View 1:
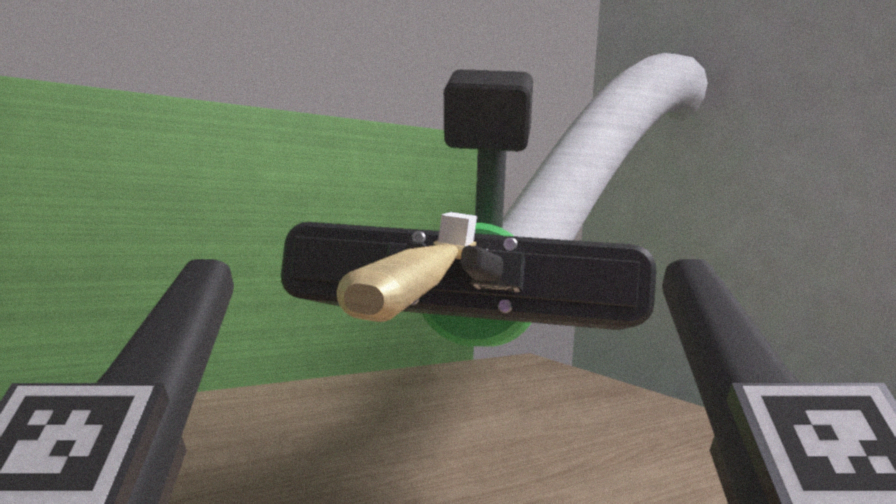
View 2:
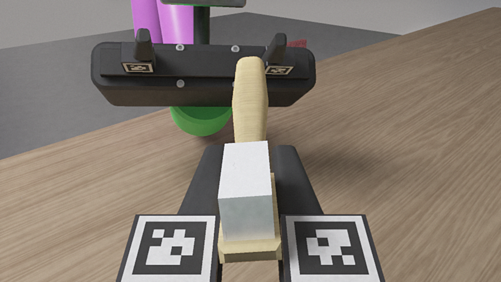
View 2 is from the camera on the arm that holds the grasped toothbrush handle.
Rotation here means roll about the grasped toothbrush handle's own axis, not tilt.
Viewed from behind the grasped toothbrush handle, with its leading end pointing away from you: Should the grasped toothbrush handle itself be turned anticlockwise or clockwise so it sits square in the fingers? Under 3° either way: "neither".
Clockwise
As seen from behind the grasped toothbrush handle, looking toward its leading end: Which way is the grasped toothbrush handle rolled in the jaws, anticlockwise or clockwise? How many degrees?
4.6° anticlockwise
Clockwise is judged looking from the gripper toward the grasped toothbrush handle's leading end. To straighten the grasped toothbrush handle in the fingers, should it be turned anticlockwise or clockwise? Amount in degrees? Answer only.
4.6° clockwise
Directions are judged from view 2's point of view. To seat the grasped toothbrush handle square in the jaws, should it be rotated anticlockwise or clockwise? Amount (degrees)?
4.6° clockwise
